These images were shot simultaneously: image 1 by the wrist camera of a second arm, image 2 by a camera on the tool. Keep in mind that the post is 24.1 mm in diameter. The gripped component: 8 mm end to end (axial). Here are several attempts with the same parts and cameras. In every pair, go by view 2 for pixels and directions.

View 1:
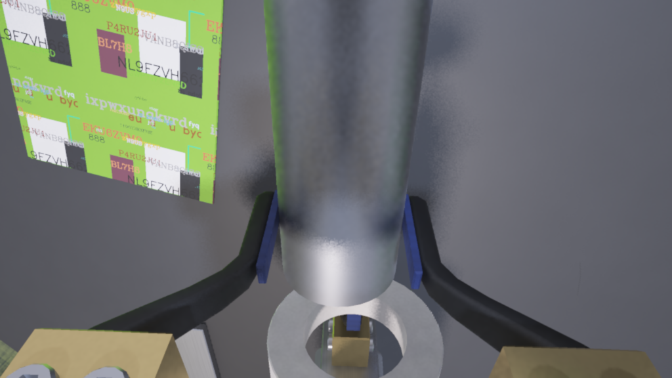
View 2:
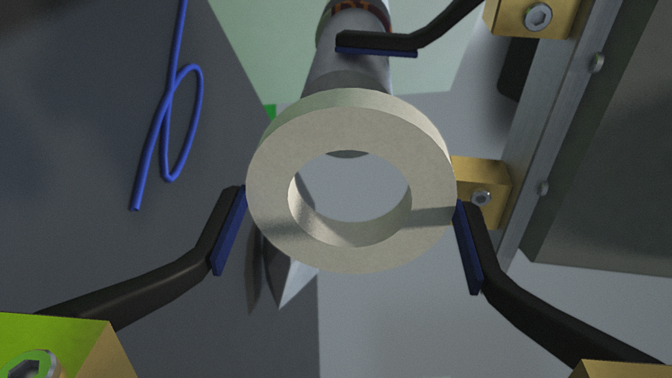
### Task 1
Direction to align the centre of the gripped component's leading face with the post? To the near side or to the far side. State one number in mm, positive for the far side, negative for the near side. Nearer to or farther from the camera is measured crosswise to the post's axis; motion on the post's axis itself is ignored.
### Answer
-4.2
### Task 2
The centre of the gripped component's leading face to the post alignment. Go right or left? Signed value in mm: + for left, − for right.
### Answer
2.5
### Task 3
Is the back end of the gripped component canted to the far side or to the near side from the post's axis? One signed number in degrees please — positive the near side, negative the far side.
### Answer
0
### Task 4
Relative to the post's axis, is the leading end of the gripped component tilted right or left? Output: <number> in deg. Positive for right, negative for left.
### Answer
0
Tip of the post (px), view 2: [345, 117]
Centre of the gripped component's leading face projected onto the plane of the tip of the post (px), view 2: [354, 133]

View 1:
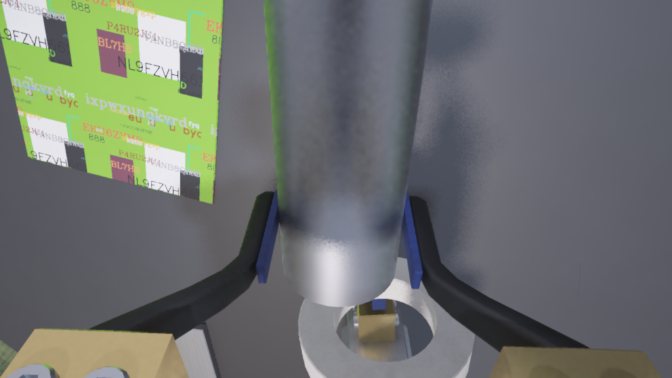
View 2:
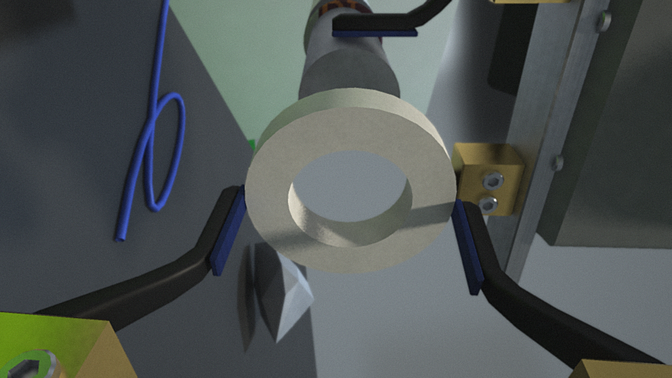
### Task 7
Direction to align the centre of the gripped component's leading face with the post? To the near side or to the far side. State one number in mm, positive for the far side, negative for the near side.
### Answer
-11.1
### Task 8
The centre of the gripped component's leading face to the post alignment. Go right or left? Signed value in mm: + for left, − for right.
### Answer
-1.5
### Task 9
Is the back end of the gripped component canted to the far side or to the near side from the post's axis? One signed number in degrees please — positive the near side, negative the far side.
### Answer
-5
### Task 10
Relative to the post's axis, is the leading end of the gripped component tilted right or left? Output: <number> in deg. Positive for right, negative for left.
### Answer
1
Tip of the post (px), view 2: [349, 100]
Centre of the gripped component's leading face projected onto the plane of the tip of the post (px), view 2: [346, 143]

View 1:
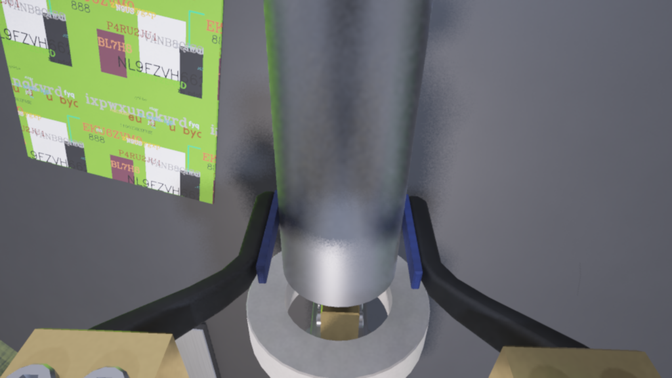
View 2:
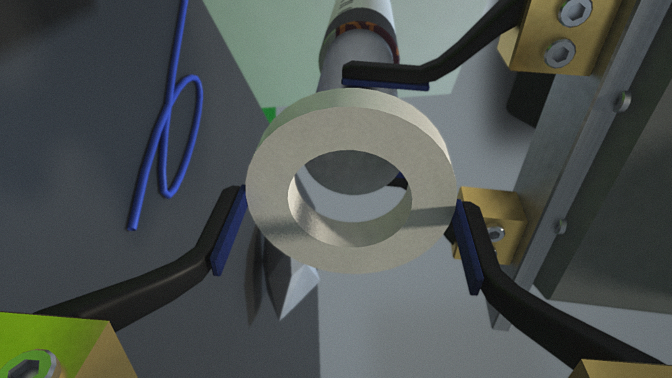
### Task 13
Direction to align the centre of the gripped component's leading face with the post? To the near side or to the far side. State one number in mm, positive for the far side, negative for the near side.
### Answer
0.0
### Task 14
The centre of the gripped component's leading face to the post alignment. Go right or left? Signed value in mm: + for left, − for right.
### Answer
0.0
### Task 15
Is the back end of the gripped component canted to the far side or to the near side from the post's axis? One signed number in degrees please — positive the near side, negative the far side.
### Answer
0
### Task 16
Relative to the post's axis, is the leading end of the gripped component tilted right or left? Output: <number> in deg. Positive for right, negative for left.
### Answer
0
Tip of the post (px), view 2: [352, 154]
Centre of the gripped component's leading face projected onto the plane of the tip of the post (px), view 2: [352, 154]
